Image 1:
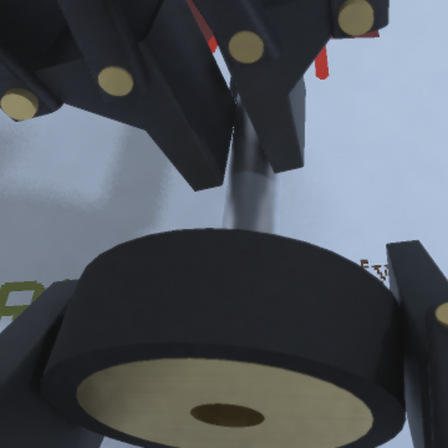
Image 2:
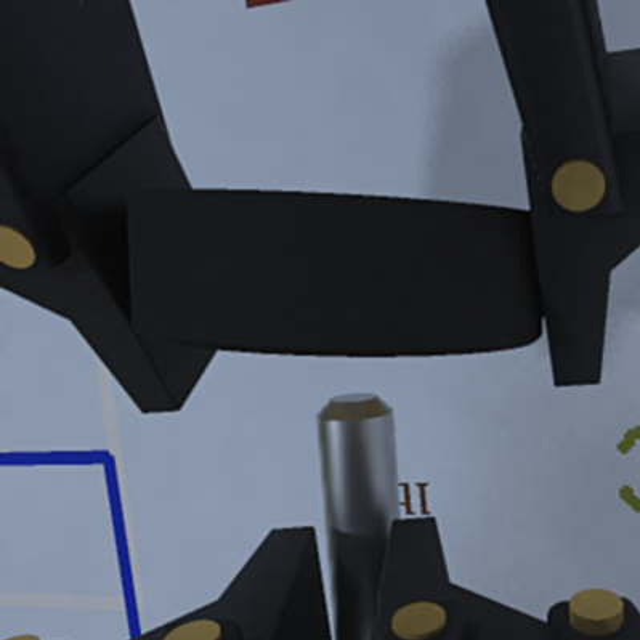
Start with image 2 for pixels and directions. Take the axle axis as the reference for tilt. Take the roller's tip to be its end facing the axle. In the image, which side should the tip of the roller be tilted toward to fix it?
Right
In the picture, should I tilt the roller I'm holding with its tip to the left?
No
